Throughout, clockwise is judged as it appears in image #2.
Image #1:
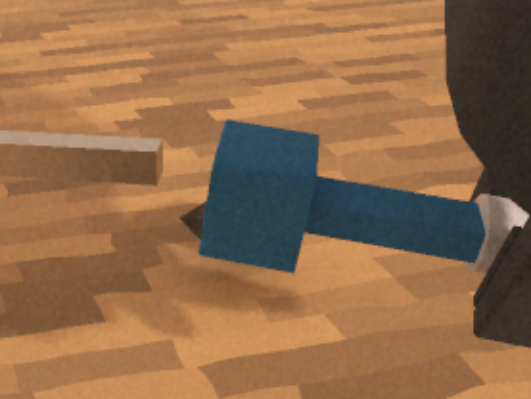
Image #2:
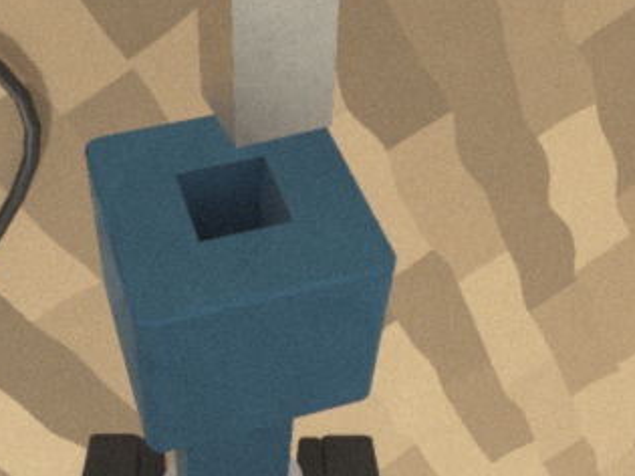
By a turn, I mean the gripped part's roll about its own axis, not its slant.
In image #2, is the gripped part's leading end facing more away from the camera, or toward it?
toward
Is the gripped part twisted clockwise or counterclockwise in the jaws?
counterclockwise
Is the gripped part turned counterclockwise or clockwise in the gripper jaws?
counterclockwise
